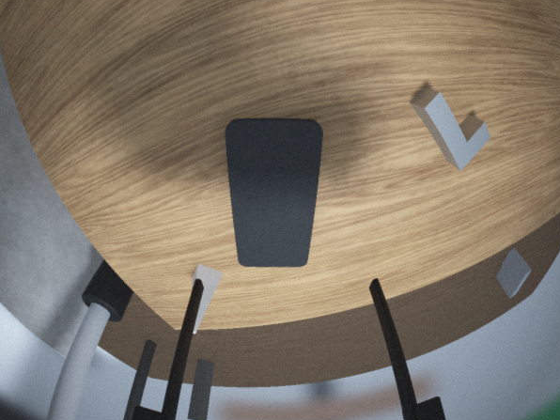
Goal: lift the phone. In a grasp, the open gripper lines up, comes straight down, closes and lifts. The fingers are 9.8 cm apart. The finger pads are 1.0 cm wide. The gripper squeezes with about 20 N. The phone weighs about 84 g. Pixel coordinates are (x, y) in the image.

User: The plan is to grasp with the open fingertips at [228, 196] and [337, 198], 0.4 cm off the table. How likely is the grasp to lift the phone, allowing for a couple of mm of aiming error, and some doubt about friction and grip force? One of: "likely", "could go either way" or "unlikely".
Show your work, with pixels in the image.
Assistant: Way in: clear.
The fingers overlap it by 0.6 cm from their tips.
Width at the pads: 7.4 cm
Once gripped, the pads press on it head-on.
Weight: about 84 g
Center of mass: [273, 205], 0.8 cm horizontally from the middle of where it's gripped
The pads can hold that.
Answer: likely
